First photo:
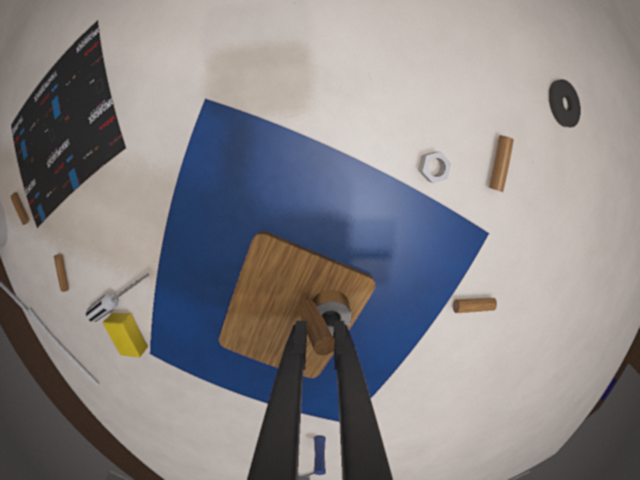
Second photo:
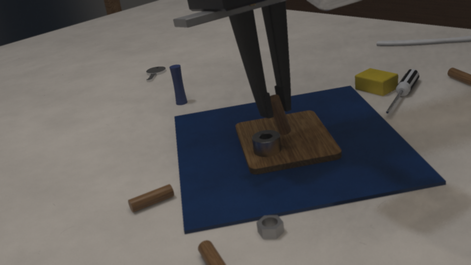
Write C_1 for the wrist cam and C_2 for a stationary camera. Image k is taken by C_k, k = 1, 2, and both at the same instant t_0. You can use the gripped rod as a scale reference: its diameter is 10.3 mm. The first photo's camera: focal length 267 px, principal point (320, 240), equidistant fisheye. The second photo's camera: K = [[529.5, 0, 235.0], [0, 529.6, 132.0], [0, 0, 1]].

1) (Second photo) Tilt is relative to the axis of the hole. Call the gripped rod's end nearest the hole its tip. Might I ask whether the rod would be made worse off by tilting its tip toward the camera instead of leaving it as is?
No
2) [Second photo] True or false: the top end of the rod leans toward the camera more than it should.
True
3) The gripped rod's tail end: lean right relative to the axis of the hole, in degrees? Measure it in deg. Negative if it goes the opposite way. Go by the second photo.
-12
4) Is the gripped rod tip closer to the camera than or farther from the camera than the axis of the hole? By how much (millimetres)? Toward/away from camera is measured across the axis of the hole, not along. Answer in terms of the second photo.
Closer, 0.7 mm
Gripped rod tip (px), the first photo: (306, 308)
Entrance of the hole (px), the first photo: (330, 319)
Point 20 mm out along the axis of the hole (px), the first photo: (332, 341)
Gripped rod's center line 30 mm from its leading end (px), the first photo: (322, 340)
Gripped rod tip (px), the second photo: (285, 131)
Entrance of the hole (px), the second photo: (265, 136)
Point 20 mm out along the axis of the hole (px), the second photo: (263, 114)
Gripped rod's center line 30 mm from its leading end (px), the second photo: (274, 103)
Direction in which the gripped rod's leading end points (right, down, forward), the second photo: [0.33, 0.76, 0.56]
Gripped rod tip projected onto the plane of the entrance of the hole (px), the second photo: (285, 134)
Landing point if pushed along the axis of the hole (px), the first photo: (307, 305)
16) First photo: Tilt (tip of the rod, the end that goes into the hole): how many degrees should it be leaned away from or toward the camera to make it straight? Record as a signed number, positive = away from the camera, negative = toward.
-3°
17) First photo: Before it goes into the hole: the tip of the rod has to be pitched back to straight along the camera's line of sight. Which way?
Toward the lens
